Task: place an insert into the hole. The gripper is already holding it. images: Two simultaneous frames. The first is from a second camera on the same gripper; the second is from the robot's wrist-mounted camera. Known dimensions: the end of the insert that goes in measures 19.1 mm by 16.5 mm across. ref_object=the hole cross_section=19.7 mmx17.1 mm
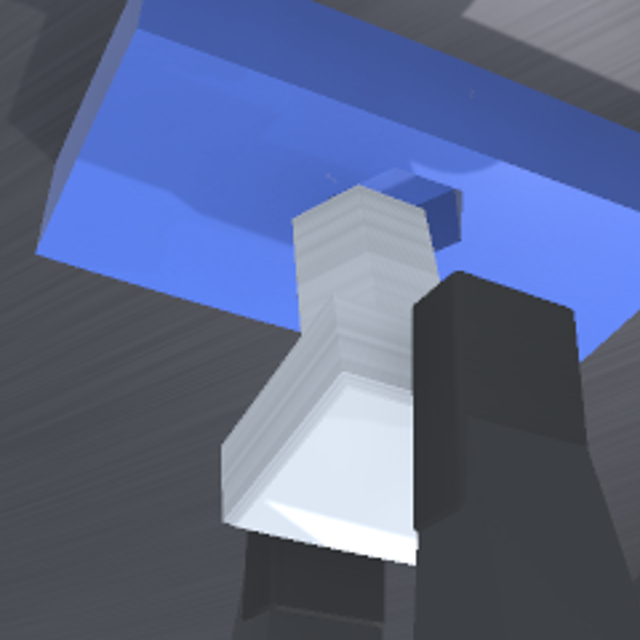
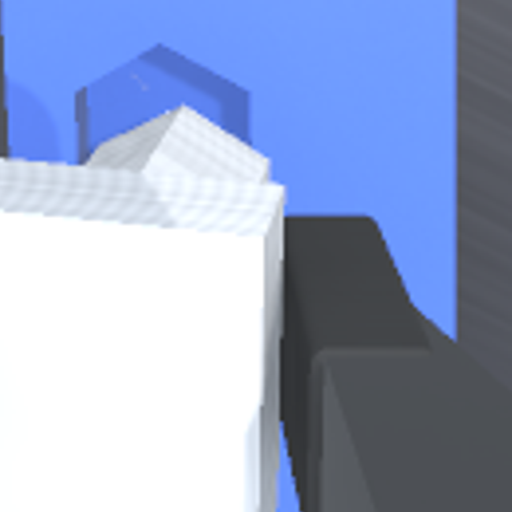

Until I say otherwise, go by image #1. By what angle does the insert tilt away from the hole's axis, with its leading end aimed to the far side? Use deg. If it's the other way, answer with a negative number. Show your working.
Leading end at [359, 242]
30 mm back along its center line: [385, 426]
If it were straight, that would be at [367, 447]
The difference has a component of 17.5 px to the near side
At about 4.56 px/mm, that's 17.5 / 4.56 = 3.8 mm
Its back end leans asin(3.8 / 30) = 7° that way, so its leading end points to the far side
Final answer: 7

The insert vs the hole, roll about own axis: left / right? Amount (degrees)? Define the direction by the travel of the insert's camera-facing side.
2 degrees right
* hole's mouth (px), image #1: [396, 220]
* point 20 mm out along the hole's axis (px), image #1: [405, 345]
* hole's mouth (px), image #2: [163, 140]
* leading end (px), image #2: [183, 200]
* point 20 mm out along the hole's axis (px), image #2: [147, 219]
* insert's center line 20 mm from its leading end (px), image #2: [135, 288]
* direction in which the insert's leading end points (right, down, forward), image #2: [0.25, -0.19, 0.95]
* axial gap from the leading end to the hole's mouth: 4.0 mm
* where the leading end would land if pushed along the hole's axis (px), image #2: [185, 184]
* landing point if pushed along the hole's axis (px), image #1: [358, 219]

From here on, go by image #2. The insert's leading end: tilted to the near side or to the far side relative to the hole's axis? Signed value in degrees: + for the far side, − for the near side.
-2
